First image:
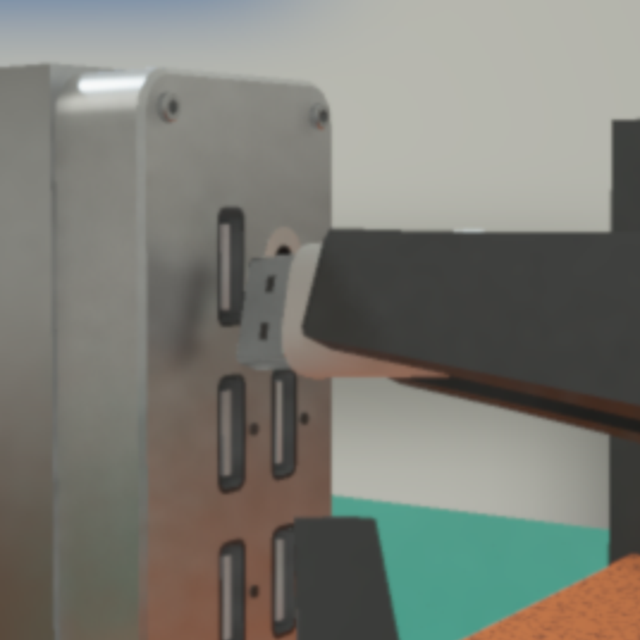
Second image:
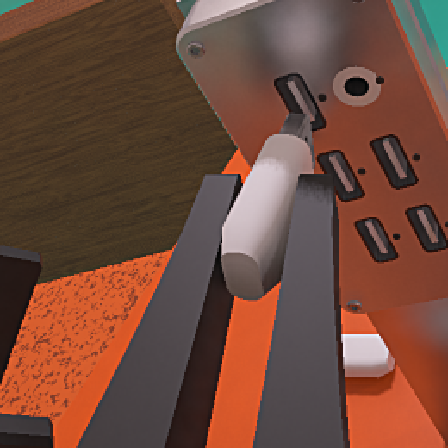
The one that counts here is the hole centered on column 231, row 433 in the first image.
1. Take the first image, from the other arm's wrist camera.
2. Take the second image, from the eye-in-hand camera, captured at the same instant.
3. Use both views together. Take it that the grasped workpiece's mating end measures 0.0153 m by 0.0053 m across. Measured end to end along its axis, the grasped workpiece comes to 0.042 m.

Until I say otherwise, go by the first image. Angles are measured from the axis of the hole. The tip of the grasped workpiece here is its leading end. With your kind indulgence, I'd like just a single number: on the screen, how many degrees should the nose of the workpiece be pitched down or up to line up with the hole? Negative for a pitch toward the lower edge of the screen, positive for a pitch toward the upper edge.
+4°
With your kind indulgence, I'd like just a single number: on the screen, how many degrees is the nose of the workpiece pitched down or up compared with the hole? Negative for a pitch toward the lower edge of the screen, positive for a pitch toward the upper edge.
-4°
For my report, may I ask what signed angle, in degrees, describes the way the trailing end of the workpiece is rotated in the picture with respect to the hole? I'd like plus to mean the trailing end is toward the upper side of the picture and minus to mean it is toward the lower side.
+4°
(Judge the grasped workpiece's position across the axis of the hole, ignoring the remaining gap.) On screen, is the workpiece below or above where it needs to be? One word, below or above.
above
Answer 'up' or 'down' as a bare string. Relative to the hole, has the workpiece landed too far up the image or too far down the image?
up
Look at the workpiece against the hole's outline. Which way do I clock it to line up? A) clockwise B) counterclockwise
B
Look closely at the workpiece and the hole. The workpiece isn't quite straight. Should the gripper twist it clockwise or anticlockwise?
anticlockwise
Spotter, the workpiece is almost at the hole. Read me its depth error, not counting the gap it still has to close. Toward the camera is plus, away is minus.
+4.2 mm
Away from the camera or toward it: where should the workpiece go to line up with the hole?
Away from it
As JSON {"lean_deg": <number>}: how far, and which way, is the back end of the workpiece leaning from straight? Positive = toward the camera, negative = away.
{"lean_deg": 7}
